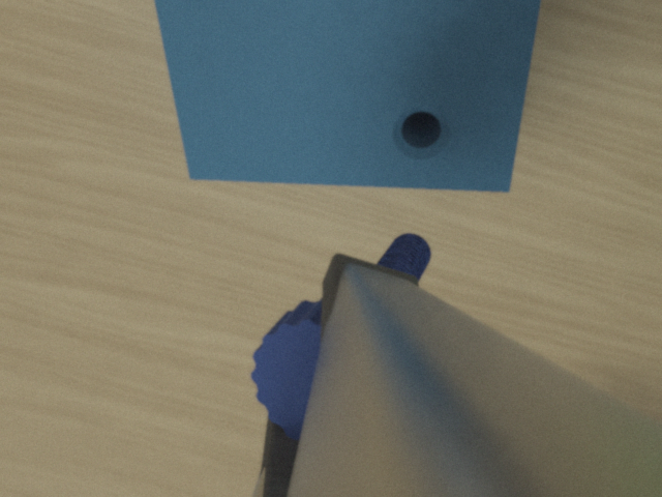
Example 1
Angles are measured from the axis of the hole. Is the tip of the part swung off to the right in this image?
Yes.

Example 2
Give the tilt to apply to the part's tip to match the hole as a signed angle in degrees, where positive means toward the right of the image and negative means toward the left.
-12.3°

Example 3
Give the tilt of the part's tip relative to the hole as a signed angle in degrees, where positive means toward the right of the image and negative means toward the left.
+12.3°

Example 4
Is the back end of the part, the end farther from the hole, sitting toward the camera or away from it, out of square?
Toward the camera

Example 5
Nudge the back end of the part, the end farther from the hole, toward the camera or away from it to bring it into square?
Away from it

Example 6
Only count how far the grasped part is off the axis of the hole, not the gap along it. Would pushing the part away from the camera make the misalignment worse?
Yes

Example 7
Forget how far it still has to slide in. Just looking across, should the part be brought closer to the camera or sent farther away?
closer

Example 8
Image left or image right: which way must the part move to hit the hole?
Image right

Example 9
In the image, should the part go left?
No
